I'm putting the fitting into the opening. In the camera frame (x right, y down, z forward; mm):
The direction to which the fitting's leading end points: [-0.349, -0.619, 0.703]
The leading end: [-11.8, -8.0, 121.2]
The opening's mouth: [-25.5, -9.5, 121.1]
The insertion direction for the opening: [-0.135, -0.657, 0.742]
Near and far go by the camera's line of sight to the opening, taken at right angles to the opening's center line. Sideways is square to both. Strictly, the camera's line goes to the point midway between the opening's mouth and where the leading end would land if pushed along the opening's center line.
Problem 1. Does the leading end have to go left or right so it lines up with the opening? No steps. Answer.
Left
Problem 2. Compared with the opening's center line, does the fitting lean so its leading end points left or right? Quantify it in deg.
12.6° left
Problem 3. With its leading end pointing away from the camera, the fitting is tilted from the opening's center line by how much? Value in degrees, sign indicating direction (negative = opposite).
1.1
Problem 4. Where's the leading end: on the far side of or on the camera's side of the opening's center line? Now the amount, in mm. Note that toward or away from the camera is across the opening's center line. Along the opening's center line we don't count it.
0 mm
